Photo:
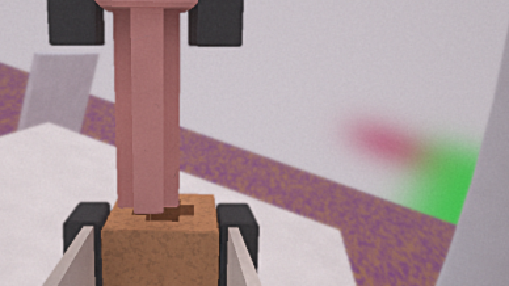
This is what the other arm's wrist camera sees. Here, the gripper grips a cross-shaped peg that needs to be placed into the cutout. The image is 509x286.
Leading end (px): (148, 203)
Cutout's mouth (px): (163, 209)
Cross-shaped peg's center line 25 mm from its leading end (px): (147, 109)
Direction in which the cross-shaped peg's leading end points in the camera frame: [-0.01, 0.97, 0.23]
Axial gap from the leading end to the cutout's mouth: 7 mm
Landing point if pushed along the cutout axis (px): (148, 226)
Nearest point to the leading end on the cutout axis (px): (163, 188)

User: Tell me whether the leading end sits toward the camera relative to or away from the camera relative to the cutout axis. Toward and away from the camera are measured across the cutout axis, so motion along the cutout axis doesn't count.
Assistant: Toward

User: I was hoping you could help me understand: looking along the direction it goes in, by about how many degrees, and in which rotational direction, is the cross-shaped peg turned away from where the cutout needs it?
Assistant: 6° counterclockwise

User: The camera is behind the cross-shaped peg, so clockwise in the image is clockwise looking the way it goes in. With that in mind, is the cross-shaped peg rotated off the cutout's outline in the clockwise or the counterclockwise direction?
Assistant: It's rotated off in the counterclockwise direction.
